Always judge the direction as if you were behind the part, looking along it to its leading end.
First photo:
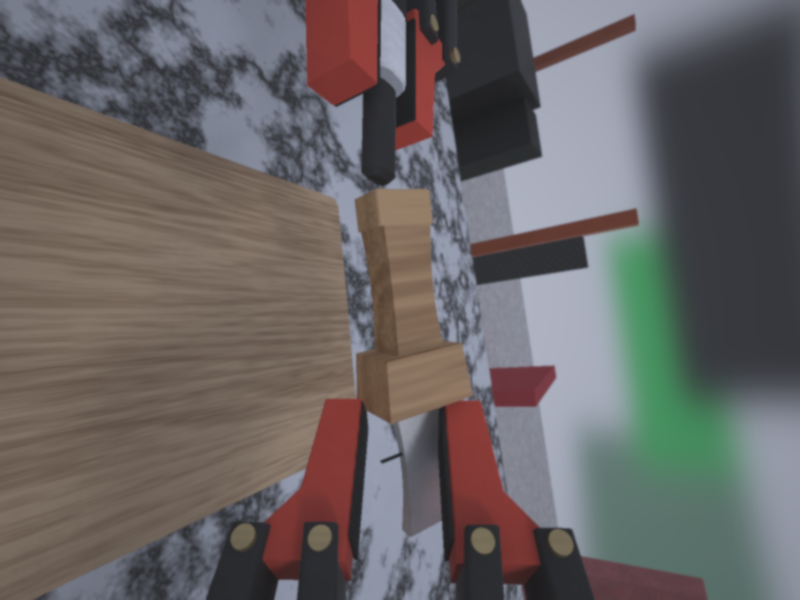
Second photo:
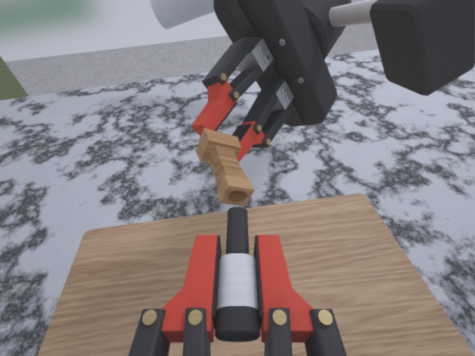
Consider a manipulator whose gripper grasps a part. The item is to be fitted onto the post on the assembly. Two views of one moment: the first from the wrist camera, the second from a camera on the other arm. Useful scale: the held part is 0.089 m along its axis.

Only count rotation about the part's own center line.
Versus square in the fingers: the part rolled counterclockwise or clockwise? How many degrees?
33° clockwise
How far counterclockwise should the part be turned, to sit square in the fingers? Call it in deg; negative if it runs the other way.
33
